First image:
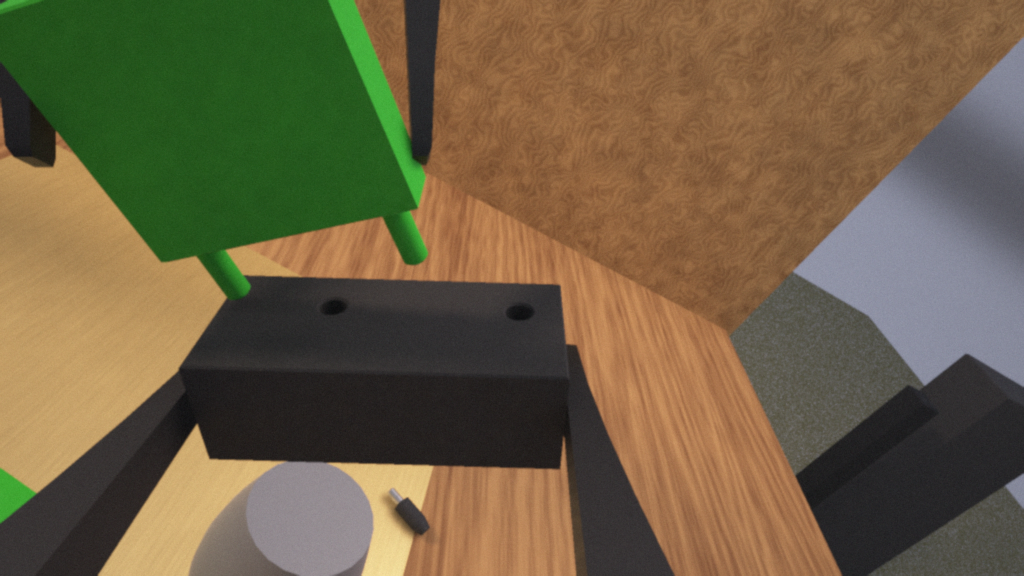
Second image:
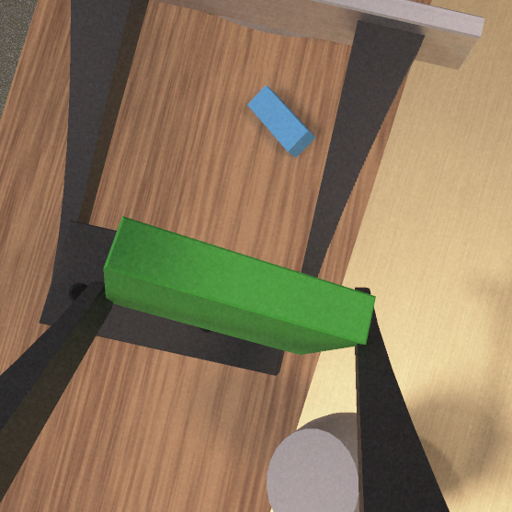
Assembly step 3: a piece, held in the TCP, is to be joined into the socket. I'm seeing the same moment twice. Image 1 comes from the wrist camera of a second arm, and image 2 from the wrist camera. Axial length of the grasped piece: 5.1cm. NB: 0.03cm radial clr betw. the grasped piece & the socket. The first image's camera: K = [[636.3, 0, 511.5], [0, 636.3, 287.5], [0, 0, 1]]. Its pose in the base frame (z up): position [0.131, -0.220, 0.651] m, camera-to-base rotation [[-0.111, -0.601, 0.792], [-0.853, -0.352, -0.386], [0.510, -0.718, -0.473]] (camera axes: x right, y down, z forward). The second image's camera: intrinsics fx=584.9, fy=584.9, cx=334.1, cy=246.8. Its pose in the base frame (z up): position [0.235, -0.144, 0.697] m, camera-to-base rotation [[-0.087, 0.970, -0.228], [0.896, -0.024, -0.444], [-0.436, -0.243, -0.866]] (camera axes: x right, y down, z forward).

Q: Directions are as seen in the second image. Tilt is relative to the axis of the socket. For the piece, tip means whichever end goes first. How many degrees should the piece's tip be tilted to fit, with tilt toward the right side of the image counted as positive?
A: 18°

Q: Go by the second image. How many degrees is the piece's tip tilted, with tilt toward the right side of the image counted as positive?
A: -18°

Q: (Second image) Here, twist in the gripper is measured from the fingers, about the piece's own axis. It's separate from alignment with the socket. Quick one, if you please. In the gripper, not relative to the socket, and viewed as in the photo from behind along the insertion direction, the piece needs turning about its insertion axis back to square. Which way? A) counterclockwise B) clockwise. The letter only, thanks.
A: A

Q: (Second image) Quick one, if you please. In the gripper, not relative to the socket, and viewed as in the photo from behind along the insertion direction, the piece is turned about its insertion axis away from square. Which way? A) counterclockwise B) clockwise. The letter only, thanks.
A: B

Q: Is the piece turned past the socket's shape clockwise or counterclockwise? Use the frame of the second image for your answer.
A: clockwise

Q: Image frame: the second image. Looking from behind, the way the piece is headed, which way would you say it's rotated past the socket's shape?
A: Clockwise.

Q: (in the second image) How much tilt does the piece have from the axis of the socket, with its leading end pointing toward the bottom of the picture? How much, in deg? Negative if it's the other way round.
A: 4

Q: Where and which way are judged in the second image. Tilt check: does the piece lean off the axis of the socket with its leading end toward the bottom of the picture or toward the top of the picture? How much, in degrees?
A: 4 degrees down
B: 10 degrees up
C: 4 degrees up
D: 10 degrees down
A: A

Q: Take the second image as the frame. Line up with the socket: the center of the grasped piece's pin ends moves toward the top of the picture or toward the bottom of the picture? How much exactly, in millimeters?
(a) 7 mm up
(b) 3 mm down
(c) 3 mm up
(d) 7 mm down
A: c
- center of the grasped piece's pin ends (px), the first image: (326, 277)
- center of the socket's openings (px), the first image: (425, 308)
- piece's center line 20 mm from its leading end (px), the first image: (267, 178)
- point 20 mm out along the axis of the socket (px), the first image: (419, 206)
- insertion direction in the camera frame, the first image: [-0.03, 0.83, 0.55]
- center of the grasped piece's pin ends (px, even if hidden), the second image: (205, 316)
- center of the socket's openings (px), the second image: (144, 307)
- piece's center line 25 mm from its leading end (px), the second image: (223, 303)
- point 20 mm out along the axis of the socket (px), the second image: (119, 301)
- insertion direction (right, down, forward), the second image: [-0.05, 0.16, 0.99]
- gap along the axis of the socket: 7 mm
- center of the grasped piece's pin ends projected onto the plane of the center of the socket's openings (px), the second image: (209, 317)
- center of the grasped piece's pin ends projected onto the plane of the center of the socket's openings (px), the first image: (331, 308)
